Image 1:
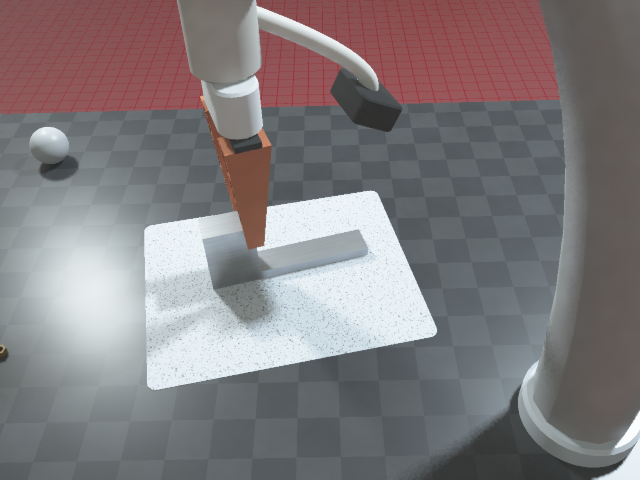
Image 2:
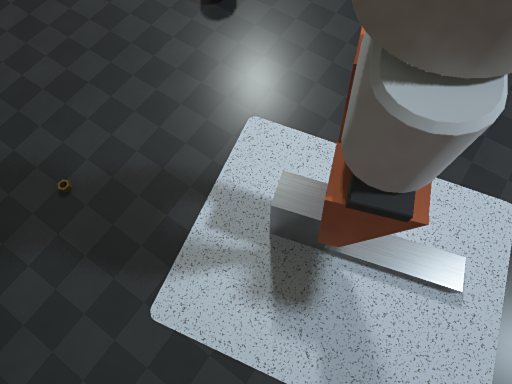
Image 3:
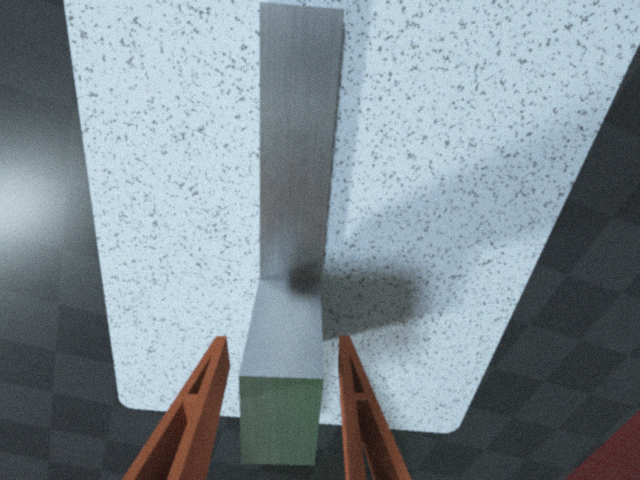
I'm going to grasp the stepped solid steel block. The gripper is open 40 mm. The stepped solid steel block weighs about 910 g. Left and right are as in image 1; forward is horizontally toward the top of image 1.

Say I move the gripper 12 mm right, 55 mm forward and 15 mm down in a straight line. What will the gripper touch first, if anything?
The stepped solid steel block
